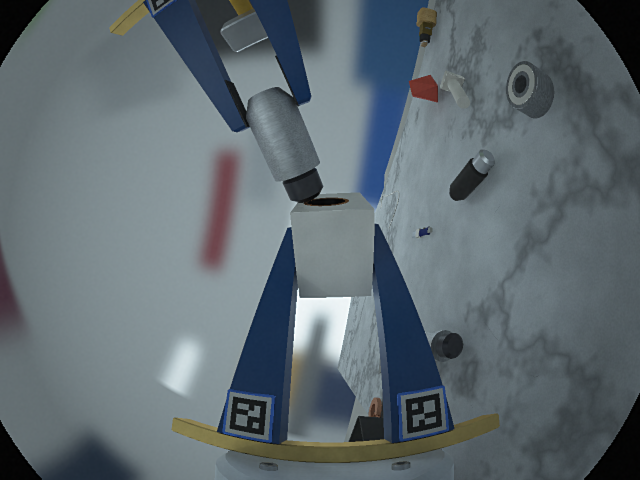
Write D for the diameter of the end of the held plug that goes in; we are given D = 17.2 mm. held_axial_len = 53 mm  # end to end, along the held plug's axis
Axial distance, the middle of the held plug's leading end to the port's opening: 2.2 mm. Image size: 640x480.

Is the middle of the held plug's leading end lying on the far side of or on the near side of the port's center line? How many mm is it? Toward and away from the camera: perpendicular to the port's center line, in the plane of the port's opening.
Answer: Unclear from this view: probably between 6 mm to the near side and 5 mm to the far side. I'd look again from closer, or from another side.
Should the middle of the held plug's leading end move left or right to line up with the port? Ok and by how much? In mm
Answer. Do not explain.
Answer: Right, 8 mm
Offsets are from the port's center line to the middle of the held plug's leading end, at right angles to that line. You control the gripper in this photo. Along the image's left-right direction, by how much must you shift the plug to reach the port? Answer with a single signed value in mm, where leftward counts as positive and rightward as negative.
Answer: -8 mm
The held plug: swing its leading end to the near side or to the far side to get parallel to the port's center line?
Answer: Near side
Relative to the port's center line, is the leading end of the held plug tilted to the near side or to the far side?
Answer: Far side
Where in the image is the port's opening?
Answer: [326, 201]
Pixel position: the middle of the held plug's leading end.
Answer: [308, 196]
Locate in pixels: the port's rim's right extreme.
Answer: [345, 200]
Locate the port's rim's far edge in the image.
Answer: [325, 198]
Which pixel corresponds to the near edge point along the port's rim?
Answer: [327, 205]
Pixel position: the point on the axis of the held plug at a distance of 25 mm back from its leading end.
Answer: [287, 149]
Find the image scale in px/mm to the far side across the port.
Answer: 0.4
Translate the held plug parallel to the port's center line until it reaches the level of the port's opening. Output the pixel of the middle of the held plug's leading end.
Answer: [308, 201]
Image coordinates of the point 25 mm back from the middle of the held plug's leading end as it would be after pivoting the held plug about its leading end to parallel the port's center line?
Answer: [304, 145]
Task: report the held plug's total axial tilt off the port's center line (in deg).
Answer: 20.2 degrees
